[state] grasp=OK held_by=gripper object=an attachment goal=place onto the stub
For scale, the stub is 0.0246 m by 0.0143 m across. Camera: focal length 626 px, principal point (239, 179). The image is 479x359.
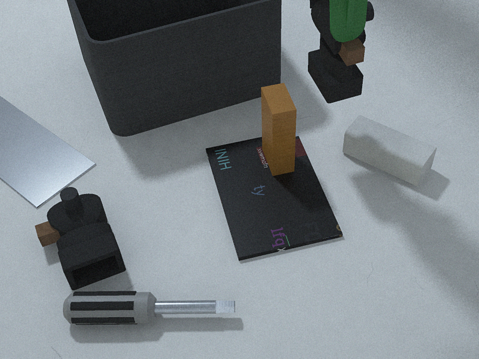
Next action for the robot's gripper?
Tilt the attachment's back end 2° farther from the camera, pivoting on its bottom. Turn it 3° clockwise, as seen from its back end. Move the attachment 31.7 mm left and 11.1 mm closer to the camera. Then push it straight on.

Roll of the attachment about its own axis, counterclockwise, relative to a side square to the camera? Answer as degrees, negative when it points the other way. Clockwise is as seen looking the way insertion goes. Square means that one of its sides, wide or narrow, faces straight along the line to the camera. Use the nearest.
25

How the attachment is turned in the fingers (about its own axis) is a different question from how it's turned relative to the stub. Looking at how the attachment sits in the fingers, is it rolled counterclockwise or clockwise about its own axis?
Counterclockwise
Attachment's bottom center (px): (334, 82)
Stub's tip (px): (278, 98)
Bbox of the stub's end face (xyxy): [261, 82, 296, 114]
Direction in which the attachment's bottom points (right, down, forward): [0.07, 0.63, 0.77]
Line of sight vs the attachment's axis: 48°
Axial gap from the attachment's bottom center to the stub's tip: 4.2 mm
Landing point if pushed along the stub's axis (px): (333, 87)
